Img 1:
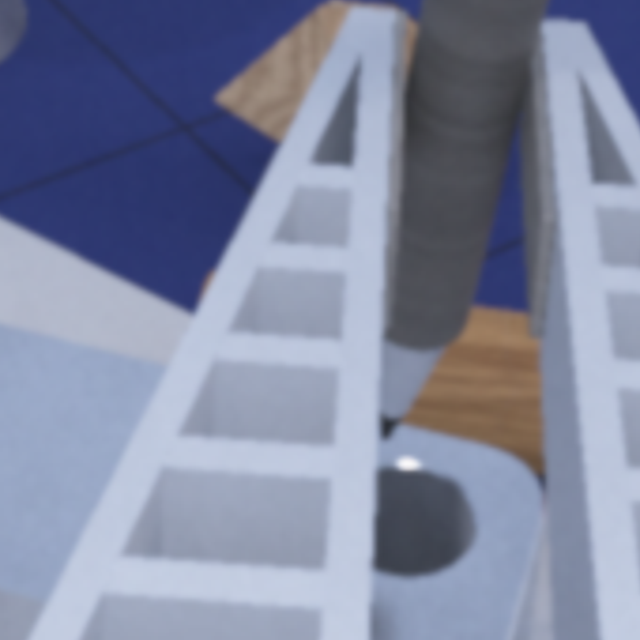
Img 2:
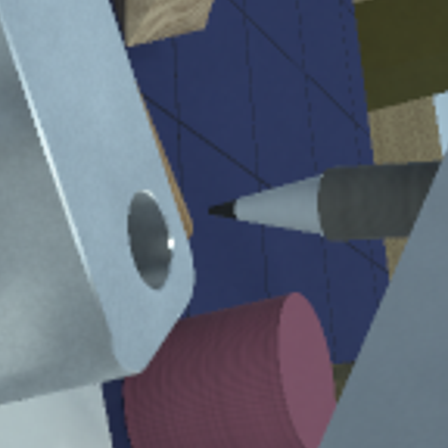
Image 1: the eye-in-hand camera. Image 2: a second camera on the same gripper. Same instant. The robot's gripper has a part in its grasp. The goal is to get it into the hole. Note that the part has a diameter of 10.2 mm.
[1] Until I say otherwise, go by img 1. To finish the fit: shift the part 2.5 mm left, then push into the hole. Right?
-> No. That move goes the wrong way. Tilt the part's tail end 6 degrees left and 9 degrees away from the camera, pivoting on its leading end. Move the part 2.5 mm right. Then slide it straight in.
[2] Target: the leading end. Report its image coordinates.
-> (385, 436)
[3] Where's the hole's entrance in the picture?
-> (404, 517)
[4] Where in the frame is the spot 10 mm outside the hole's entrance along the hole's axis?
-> (410, 439)
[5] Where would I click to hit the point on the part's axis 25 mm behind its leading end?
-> (425, 261)
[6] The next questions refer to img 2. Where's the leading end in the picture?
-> (209, 210)
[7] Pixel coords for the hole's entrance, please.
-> (151, 239)
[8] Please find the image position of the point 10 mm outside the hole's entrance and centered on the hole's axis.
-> (214, 224)
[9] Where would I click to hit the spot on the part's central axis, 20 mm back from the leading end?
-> (337, 203)
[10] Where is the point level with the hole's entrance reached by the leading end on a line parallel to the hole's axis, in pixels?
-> (144, 226)
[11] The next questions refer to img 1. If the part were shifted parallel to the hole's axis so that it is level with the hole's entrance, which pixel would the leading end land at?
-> (379, 516)
